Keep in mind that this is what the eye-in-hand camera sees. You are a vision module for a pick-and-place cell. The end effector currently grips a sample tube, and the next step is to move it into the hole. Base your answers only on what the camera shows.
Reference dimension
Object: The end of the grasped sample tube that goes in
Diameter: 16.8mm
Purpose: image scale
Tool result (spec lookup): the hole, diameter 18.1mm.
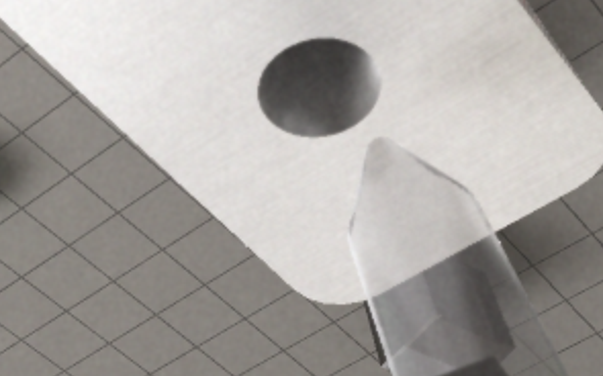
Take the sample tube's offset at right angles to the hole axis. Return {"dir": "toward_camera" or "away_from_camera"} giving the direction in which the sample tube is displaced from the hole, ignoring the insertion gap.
{"dir": "away_from_camera"}
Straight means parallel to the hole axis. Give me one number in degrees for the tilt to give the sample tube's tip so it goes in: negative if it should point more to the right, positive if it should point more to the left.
-3°
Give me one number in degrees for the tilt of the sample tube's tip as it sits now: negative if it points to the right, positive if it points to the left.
+3°
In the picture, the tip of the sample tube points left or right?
left
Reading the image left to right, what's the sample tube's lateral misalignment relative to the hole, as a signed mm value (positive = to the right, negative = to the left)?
+5.8 mm
